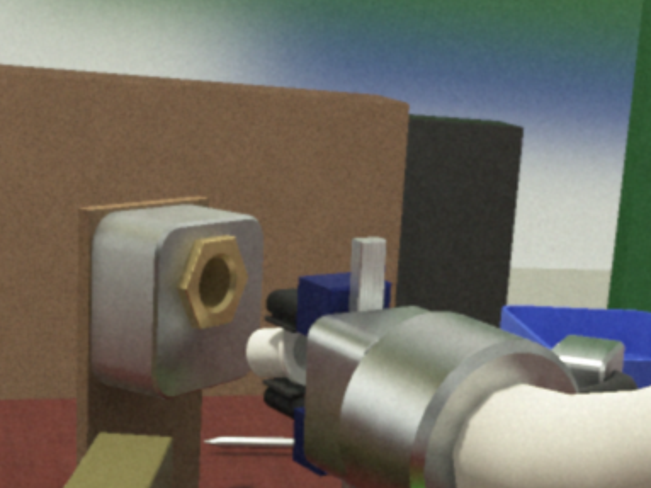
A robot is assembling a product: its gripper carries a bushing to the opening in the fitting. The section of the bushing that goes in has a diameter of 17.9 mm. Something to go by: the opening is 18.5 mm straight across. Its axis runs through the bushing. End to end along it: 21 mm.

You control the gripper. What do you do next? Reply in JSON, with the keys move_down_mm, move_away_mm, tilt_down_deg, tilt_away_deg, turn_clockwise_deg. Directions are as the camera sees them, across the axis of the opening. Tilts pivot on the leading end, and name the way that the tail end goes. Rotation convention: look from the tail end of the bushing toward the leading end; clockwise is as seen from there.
{"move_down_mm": -21.6, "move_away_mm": -16.6, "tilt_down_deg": 11, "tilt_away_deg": 12, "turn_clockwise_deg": 0}
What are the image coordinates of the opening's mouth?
(218, 283)
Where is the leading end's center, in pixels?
(264, 353)
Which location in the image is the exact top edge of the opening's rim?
(223, 258)
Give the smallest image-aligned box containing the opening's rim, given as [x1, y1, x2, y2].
[201, 257, 233, 308]
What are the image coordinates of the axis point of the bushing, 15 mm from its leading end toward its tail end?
(294, 352)
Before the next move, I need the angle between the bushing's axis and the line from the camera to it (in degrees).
45
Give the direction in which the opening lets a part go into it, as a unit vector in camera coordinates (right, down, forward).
[-0.90, -0.21, 0.37]
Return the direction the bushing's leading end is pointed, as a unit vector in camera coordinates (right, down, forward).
[-0.83, -0.01, 0.56]
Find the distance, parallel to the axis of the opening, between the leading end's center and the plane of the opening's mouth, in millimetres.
14 mm
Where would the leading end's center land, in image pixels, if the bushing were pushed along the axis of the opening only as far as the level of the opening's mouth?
(233, 346)
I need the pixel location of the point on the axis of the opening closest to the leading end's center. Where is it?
(250, 289)
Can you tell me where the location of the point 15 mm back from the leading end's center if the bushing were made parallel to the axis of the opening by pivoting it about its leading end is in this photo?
(298, 361)
